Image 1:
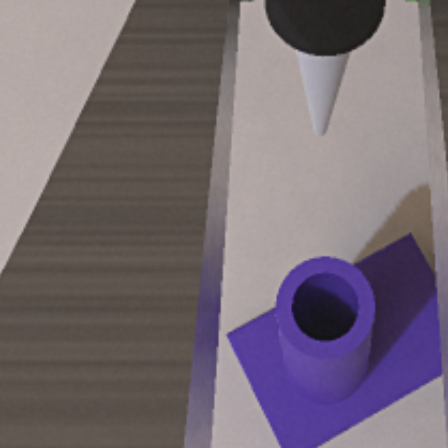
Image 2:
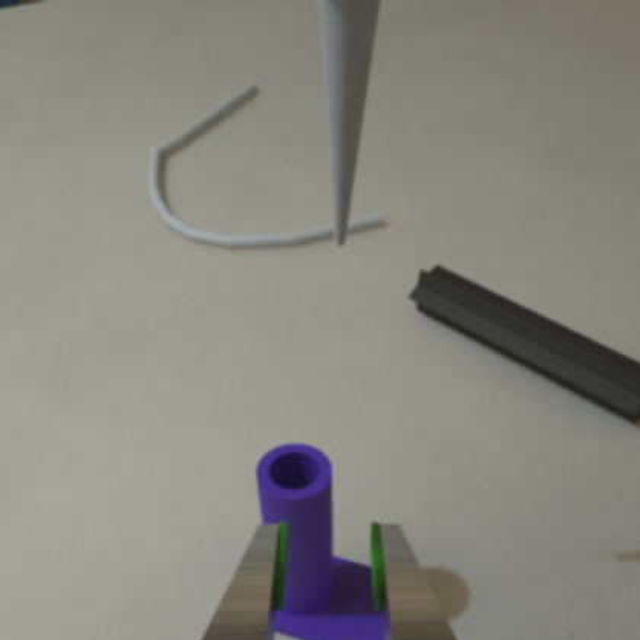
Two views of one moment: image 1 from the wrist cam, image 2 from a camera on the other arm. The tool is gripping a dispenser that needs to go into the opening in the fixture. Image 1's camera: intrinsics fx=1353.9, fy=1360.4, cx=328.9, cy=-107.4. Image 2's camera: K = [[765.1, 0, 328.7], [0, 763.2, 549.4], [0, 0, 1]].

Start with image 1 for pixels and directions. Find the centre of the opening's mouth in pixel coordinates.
(325, 306)
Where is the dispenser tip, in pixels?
(320, 129)
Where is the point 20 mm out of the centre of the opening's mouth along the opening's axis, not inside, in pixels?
(324, 281)
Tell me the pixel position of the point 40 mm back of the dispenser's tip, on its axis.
(324, 21)
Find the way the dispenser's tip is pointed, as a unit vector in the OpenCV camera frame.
[-0.02, 0.52, 0.86]
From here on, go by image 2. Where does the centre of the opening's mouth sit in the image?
(294, 470)
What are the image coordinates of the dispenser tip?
(339, 242)
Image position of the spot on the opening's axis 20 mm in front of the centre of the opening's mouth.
(290, 411)
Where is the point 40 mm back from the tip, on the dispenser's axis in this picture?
(349, 10)
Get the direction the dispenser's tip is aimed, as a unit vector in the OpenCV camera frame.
[-0.03, 0.60, 0.80]
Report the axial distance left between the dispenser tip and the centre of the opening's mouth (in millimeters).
55.2 mm
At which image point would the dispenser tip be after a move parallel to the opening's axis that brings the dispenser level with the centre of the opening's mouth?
(339, 439)
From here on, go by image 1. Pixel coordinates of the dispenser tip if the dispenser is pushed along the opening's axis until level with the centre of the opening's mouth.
(321, 224)
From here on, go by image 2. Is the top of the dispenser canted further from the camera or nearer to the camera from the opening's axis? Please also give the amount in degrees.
Further, 0.2°
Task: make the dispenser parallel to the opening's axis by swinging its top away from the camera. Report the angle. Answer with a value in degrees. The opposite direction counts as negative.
-0.2
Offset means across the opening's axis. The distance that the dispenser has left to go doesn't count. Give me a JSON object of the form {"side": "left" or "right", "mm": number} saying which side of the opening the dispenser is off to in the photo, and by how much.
{"side": "right", "mm": 11.7}
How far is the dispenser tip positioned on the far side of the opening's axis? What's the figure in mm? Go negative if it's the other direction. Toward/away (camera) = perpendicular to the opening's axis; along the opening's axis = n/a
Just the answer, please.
10.5
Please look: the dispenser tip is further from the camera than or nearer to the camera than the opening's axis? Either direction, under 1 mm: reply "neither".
Further
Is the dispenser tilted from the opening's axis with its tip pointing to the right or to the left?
Left
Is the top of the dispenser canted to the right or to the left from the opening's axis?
Right
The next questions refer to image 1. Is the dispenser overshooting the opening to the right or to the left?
left
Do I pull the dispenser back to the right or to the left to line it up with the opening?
right
